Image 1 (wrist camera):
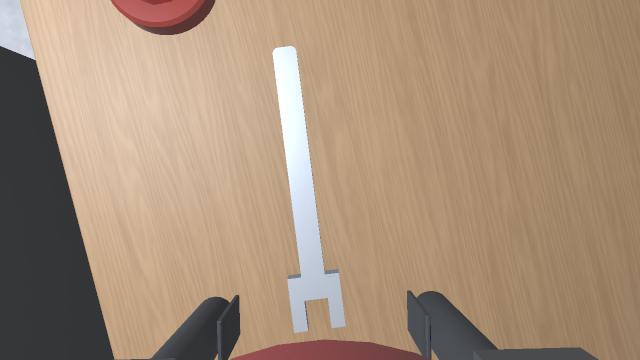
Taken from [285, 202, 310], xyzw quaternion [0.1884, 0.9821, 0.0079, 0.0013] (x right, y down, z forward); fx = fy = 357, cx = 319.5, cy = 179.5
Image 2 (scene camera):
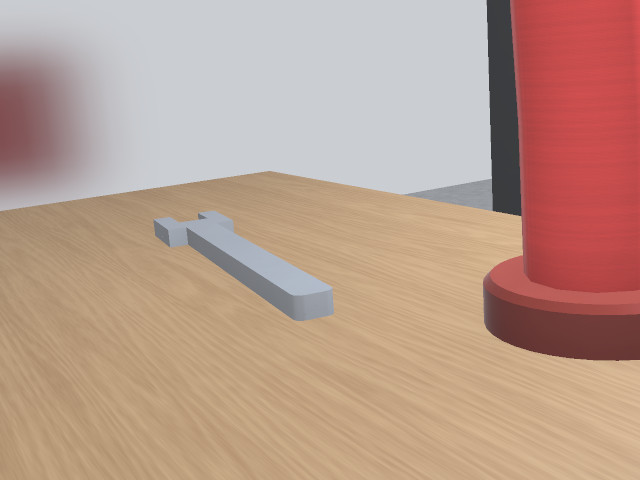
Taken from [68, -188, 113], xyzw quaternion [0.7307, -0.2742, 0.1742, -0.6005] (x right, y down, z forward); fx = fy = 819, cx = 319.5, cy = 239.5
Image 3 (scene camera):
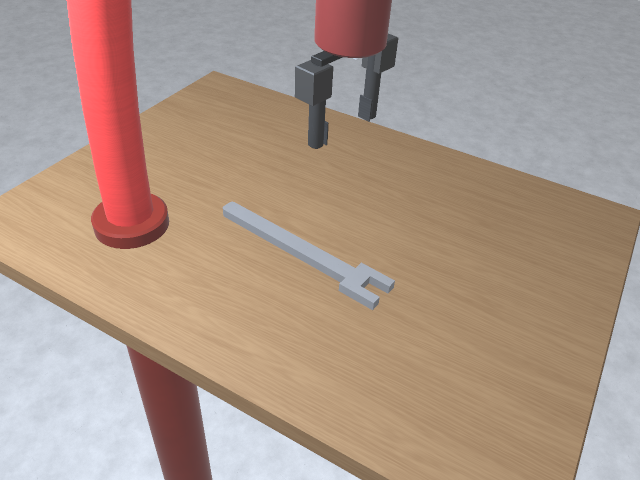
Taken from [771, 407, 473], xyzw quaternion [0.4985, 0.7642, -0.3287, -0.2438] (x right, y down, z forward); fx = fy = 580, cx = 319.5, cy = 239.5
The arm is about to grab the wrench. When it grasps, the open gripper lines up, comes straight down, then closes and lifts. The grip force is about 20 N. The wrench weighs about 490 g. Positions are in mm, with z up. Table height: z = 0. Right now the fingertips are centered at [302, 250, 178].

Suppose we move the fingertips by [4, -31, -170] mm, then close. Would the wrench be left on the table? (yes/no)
no

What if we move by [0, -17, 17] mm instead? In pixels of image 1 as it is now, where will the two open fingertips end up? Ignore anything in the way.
[208, 287] and [400, 282]

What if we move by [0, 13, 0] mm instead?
[253, 347] and [420, 342]

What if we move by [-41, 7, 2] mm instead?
[350, 292] and [519, 287]

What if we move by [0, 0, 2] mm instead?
[238, 316] and [408, 312]
